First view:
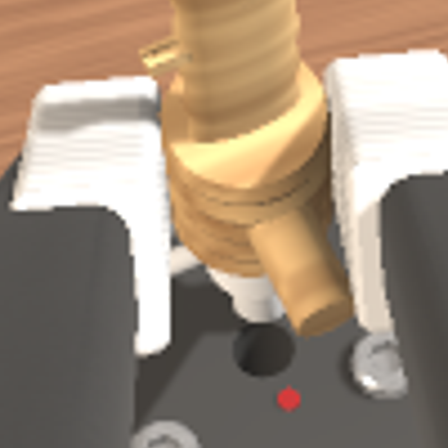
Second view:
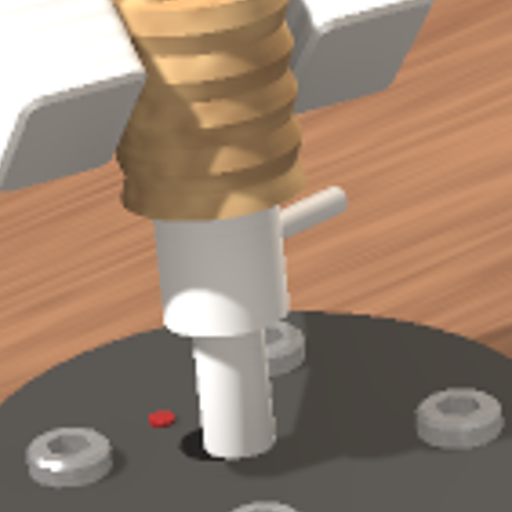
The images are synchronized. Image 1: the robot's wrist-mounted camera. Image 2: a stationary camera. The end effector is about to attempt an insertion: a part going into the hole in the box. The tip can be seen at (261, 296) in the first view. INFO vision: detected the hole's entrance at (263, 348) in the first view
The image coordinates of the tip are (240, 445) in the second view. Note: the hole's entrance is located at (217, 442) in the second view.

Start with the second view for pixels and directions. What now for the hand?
Tilt the part's top 6.5° toward the viewer, pivoting on its tip. Shift the part 1.7 mm to the left and 4.0 mm away from the viewer. Then guide it straight in.
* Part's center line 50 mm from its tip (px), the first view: (236, 20)
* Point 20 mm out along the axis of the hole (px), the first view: (257, 233)
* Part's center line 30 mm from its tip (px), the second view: (200, 61)
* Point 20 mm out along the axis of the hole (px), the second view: (200, 203)
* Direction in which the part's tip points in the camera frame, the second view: [0.15, 0.91, 0.38]
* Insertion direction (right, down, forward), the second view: [0.13, 0.86, 0.49]
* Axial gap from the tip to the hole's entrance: 1.8 mm
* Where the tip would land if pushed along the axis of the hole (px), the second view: (241, 466)
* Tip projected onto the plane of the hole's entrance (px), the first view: (261, 306)
